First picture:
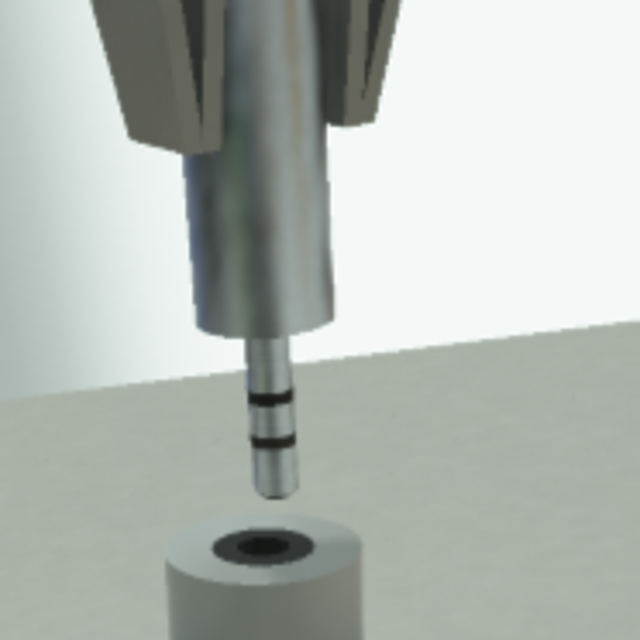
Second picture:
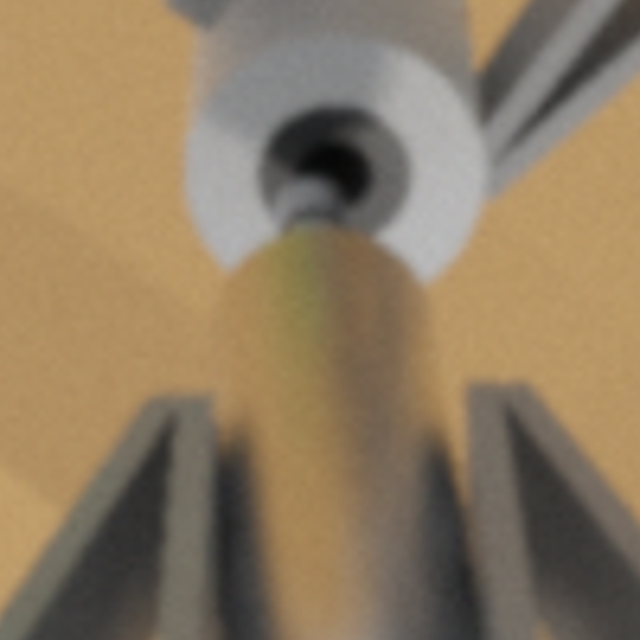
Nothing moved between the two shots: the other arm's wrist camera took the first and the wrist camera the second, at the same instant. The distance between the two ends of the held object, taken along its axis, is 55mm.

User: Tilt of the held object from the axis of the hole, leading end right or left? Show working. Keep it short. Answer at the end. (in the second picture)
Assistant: Leading end at (309, 205)
30 mm back along its center line: (337, 495)
If it were straight, that would be at (308, 494)
The difference has a component of 28.7 px right
At about 23.35 px/mm, that's 28.7 / 23.35 = 1.2 mm
Its tail end leans asin(1.2 / 30) = 2° that way, so its leading end points left
Final answer: left
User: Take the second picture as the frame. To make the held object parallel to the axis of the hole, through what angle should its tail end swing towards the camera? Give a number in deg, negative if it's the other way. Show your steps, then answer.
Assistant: If it were straight, the held object would be seen about 24° from end-on
It's seen about 25° from end-on
Its tail end leans 25 - 24 = 1° away from the camera, so its leading end points towards the camera
Final answer: +1
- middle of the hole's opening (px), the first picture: (263, 547)
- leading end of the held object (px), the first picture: (277, 494)
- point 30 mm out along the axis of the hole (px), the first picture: (251, 159)
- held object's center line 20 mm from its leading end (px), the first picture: (260, 239)
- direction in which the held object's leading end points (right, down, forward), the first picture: [0.07, 0.91, 0.41]
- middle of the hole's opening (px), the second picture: (334, 175)
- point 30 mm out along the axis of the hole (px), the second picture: (338, 452)
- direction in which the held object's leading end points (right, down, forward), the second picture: [-0.05, -0.41, 0.91]
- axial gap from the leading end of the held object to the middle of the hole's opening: 4.2 mm
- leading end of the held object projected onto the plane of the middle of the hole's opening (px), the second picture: (309, 172)
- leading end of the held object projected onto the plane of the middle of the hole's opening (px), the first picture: (278, 544)
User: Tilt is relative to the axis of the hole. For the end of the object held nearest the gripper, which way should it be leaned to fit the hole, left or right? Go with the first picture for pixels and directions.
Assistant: right
